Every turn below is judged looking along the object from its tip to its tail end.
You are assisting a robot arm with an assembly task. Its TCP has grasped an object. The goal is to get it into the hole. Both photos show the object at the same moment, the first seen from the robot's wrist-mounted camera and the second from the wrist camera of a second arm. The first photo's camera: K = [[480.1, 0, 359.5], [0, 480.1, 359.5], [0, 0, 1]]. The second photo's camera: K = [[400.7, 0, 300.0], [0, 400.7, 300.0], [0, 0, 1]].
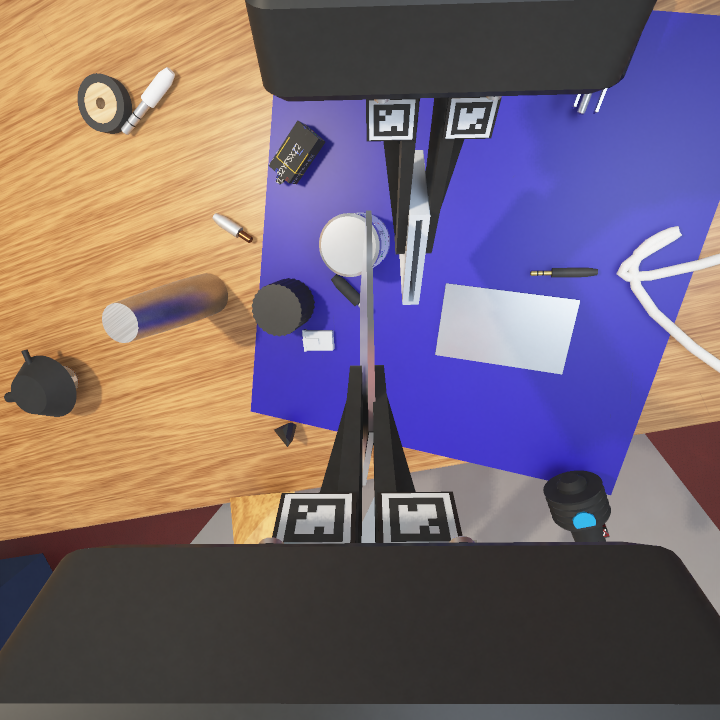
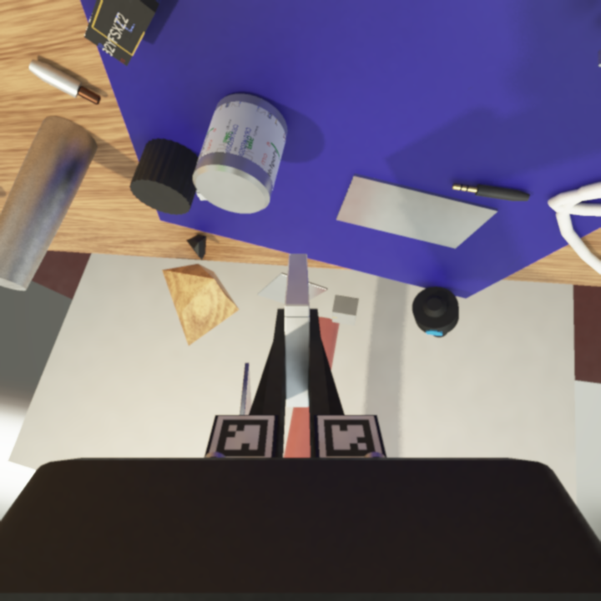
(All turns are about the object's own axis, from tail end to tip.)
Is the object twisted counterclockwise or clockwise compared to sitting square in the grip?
counterclockwise
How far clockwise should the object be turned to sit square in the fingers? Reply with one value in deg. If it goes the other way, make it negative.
4.0
